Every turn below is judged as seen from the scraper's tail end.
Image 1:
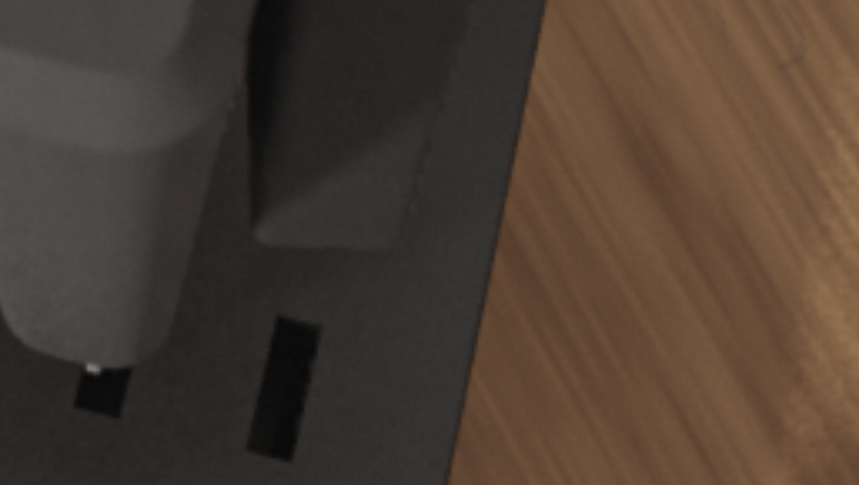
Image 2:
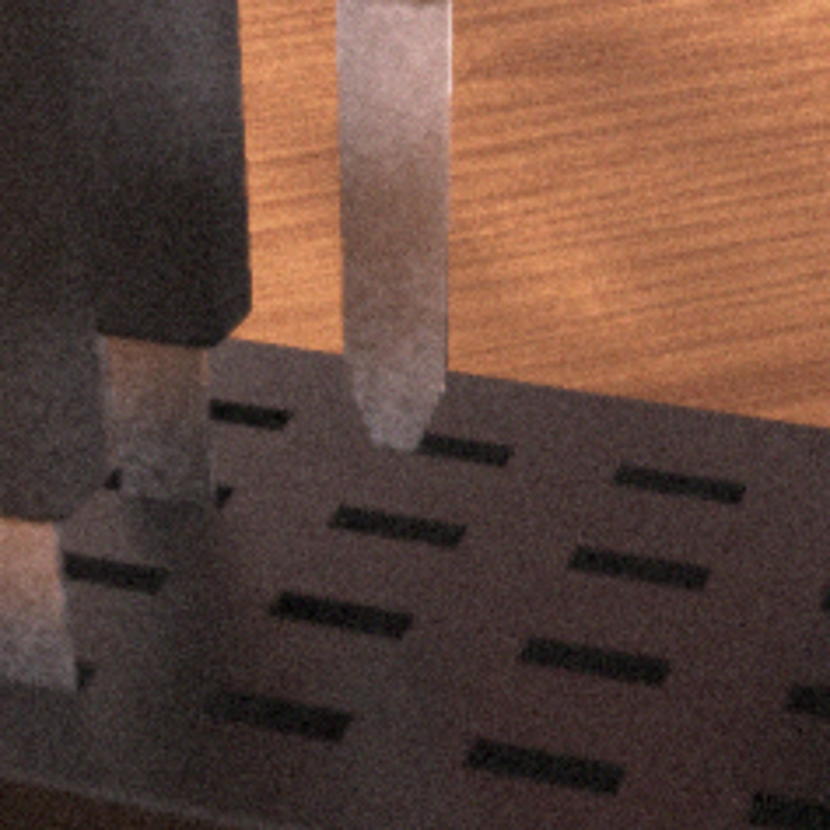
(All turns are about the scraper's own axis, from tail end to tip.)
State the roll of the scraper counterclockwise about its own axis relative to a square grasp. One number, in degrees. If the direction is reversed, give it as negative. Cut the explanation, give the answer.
-13
